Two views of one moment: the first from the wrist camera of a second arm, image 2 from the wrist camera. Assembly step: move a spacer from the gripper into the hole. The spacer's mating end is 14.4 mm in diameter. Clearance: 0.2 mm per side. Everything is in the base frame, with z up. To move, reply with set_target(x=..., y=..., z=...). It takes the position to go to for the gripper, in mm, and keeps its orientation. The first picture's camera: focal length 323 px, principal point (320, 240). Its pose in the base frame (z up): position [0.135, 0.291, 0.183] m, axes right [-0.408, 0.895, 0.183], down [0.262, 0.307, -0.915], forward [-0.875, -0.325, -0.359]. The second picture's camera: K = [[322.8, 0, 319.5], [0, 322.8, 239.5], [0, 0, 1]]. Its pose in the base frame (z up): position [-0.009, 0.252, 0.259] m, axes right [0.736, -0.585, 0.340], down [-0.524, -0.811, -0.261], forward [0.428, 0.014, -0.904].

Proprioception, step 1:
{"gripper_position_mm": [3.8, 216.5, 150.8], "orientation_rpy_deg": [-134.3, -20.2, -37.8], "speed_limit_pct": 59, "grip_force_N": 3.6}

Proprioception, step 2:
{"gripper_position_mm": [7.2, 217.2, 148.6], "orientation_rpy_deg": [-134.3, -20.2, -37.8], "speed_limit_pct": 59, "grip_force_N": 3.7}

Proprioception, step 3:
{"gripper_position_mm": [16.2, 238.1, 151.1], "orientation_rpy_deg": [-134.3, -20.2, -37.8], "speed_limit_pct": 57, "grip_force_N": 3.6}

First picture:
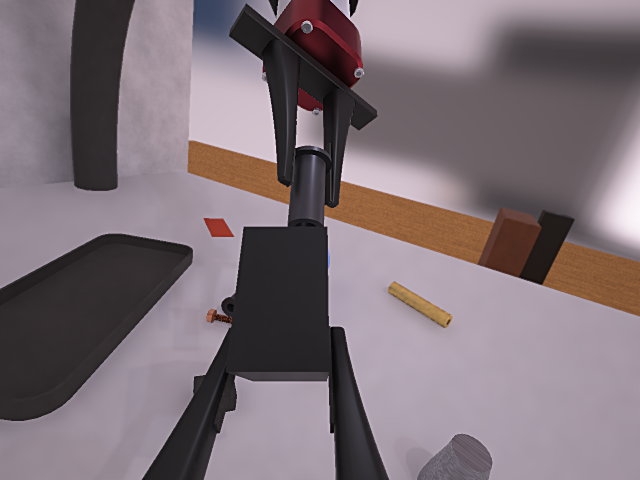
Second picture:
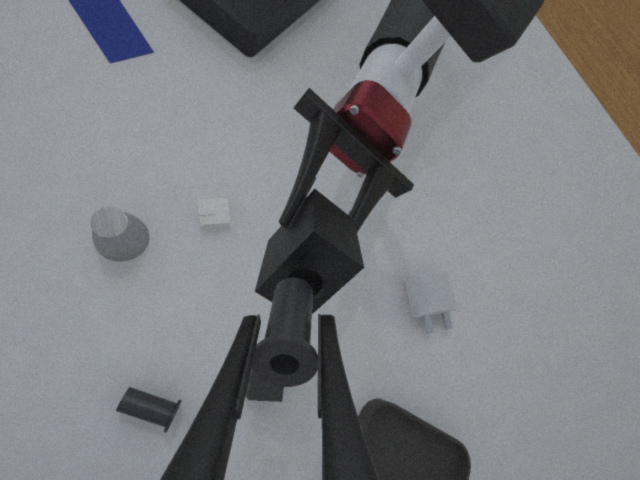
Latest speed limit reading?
57%

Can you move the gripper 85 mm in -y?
set_target(x=16.2, y=153.1, z=151.1)

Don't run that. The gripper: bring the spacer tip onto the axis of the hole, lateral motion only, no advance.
set_target(x=17.7, y=232.6, z=148.9)

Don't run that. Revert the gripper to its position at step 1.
set_target(x=3.8, y=216.5, z=150.8)
